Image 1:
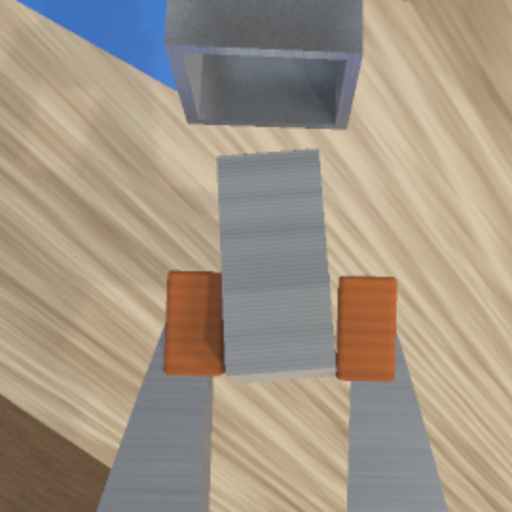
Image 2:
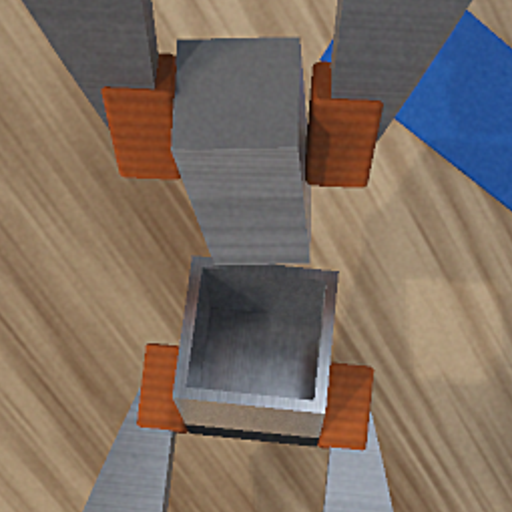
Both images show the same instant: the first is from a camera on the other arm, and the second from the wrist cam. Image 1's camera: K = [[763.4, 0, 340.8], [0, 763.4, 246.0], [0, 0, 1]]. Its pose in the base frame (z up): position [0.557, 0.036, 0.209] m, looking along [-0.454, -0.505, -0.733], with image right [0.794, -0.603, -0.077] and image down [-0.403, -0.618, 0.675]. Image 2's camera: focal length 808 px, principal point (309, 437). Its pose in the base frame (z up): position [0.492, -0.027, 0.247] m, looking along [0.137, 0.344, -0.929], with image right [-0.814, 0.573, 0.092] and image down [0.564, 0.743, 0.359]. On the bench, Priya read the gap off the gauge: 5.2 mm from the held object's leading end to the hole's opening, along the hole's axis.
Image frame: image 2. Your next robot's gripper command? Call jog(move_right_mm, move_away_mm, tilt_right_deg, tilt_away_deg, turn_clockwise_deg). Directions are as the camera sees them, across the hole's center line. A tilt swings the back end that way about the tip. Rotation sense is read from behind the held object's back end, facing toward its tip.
jog(-1.9, -17.7, 5, 0, 5)
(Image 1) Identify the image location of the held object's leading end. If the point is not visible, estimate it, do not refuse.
(272, 169)
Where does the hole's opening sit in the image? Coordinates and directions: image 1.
(266, 92)
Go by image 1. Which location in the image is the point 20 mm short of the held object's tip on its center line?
(279, 289)
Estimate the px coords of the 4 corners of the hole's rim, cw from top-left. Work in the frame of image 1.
(181, 52), (346, 60), (335, 124), (198, 119)
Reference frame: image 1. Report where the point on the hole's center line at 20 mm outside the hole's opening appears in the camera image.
(261, 228)
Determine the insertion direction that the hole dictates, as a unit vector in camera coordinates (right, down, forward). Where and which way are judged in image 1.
[0.01, -0.97, 0.24]
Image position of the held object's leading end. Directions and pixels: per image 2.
(263, 220)
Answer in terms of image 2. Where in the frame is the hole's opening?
(257, 333)
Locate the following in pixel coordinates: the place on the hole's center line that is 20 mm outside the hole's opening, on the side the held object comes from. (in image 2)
(254, 285)
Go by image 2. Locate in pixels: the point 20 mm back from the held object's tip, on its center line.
(249, 152)
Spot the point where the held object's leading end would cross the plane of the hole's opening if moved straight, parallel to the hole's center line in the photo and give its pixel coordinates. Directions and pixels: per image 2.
(263, 234)
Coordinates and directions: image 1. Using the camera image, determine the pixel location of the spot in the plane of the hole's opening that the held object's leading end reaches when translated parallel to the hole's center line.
(273, 139)
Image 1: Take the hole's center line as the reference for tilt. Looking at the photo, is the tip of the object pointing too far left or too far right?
It's pointing too far left.
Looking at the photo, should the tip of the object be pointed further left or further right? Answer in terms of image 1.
It should be pointed further right.
